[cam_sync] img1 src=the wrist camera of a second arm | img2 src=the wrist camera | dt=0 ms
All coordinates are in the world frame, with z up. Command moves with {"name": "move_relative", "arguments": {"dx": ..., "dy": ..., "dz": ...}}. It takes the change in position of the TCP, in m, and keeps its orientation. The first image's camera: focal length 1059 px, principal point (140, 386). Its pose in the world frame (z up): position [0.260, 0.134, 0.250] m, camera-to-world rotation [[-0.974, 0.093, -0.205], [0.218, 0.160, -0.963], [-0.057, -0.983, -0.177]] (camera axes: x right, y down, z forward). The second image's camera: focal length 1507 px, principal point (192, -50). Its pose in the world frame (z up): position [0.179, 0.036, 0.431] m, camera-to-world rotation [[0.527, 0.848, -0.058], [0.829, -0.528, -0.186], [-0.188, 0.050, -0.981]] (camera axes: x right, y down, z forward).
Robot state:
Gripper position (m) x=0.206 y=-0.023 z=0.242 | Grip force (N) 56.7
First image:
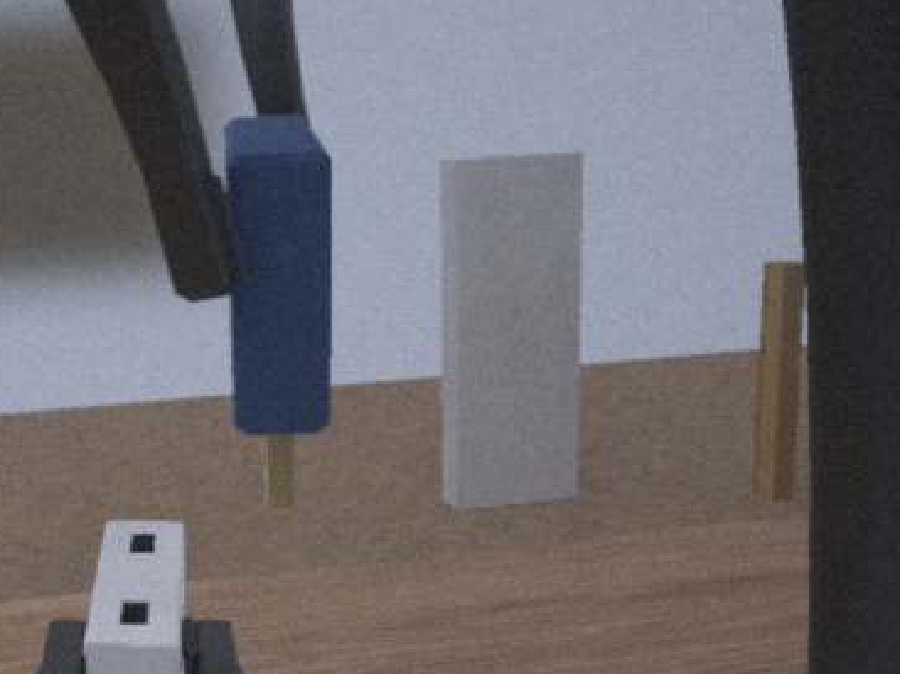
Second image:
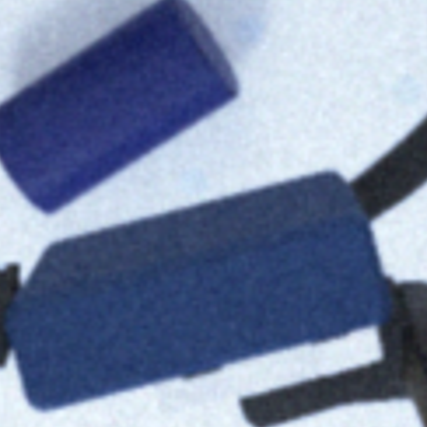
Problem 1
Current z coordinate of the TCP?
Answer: 0.242
